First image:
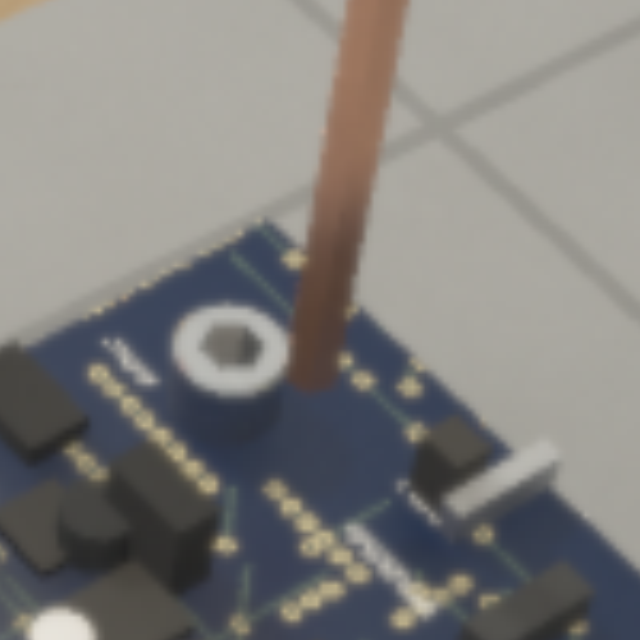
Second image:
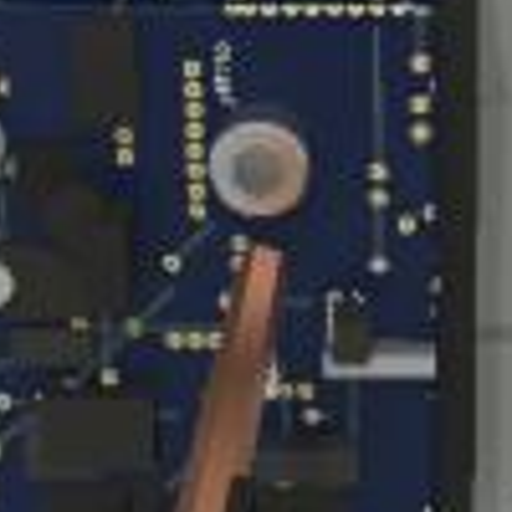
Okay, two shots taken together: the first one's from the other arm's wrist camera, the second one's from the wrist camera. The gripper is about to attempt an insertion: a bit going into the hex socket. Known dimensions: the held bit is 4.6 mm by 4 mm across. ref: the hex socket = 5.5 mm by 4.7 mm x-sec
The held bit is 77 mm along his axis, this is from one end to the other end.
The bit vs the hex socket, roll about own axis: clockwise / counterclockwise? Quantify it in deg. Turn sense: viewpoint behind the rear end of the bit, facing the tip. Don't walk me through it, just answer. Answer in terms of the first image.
Counterclockwise, 14°

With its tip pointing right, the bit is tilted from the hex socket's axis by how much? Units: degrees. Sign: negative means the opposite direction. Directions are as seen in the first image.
1

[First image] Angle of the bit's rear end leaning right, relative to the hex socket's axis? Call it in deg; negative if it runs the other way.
-1
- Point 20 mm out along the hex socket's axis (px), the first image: (266, 162)

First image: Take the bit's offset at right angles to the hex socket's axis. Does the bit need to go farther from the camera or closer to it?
Farther from the camera, by 4.9 mm.
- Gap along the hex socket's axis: 3.8 mm
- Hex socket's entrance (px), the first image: (232, 346)
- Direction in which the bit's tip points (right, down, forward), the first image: [-0.04, 0.60, 0.80]

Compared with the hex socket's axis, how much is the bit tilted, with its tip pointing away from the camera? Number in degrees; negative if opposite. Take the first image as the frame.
-1

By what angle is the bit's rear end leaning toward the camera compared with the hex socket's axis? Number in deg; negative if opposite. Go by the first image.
-1
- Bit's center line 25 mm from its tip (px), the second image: (242, 362)
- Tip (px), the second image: (263, 267)
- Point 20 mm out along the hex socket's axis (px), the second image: (241, 245)
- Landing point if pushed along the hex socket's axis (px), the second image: (266, 253)
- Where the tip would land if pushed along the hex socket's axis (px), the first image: (303, 407)
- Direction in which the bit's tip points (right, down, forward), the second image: [0.00, -0.38, 0.92]

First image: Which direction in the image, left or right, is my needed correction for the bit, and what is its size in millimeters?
Left, 6.3 mm
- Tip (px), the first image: (310, 374)
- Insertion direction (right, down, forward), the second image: [0.00, -0.41, 0.91]
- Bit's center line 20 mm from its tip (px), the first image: (344, 181)
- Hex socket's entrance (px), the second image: (258, 171)
